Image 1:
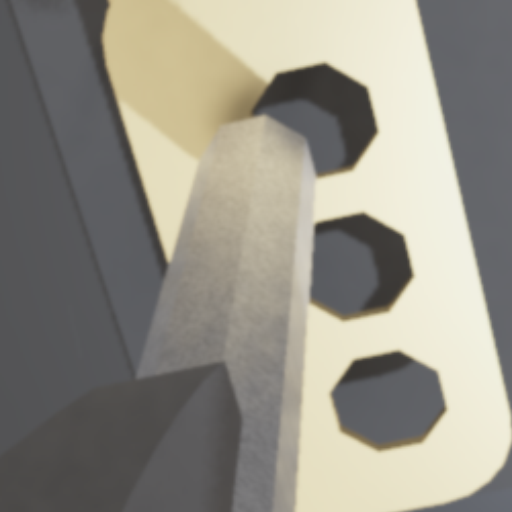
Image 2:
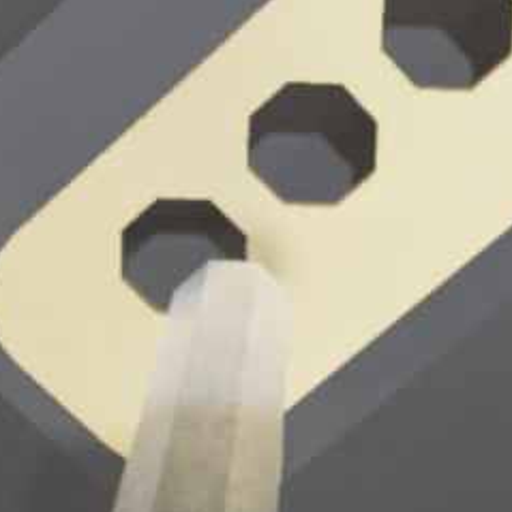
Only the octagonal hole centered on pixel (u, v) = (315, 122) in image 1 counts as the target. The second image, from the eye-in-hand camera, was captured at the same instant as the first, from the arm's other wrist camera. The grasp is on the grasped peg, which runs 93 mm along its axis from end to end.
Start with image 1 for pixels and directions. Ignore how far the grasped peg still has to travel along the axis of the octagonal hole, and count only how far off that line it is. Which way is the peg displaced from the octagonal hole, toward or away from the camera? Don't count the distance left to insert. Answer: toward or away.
away

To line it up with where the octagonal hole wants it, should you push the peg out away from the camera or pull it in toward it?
Pull in

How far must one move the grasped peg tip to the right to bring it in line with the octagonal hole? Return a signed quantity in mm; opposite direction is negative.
9

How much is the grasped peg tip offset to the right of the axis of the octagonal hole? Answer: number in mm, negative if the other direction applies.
-9
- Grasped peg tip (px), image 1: (257, 170)
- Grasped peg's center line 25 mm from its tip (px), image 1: (245, 241)
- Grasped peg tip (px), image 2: (232, 314)
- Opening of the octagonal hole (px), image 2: (183, 257)
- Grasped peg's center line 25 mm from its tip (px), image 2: (220, 388)
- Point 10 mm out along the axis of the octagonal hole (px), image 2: (176, 281)
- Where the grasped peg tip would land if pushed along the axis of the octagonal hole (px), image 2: (236, 290)
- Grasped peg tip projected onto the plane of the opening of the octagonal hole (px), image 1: (261, 147)

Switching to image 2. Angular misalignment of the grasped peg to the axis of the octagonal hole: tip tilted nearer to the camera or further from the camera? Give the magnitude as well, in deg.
0°
